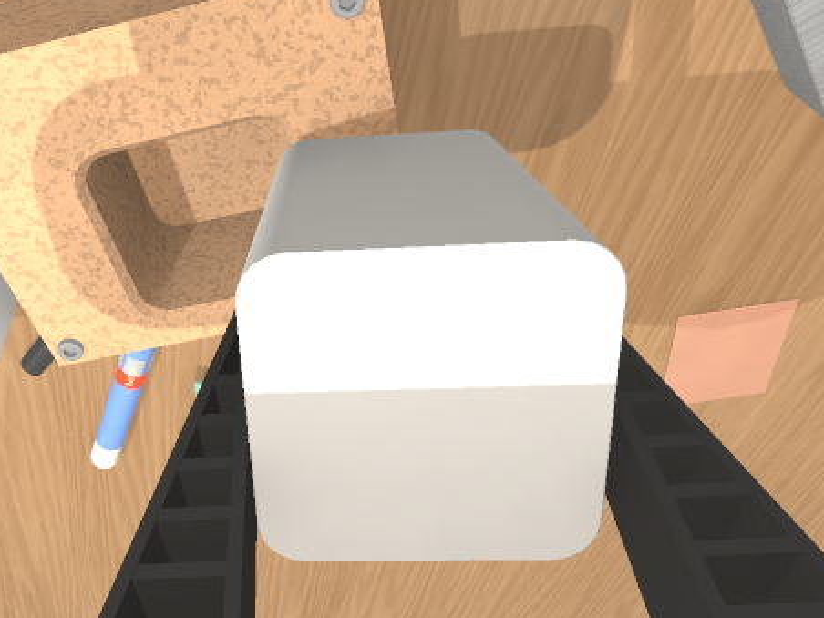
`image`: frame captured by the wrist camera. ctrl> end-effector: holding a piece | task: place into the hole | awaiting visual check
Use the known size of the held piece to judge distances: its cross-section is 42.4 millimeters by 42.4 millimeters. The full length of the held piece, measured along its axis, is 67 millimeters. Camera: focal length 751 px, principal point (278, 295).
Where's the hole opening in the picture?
(209, 229)
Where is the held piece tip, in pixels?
(389, 241)
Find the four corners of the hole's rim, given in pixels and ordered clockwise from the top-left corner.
(73, 166), (284, 117), (327, 283), (148, 320)
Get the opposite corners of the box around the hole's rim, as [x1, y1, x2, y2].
[73, 117, 327, 320]
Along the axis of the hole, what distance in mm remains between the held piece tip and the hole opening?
15 mm
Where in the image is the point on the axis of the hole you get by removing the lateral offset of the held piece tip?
(206, 272)
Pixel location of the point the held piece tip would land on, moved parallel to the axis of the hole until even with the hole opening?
(379, 199)
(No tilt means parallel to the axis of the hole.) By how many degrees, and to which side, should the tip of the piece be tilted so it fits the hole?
4° to the left
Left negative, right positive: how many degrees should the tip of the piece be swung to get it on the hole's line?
-4°
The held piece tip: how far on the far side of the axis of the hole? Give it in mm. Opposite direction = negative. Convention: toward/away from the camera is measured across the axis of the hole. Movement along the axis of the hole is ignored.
-4
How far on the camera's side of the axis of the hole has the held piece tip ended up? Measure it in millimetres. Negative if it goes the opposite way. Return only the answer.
4
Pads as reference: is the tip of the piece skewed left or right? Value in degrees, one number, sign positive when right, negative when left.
3
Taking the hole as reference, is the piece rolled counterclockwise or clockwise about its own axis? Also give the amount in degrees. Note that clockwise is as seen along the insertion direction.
clockwise, 9°
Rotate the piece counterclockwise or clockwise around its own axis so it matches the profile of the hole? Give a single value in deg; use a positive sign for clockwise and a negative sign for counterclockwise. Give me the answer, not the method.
-9
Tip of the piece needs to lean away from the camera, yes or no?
No
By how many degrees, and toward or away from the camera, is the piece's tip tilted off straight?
19 degrees, away from the camera.
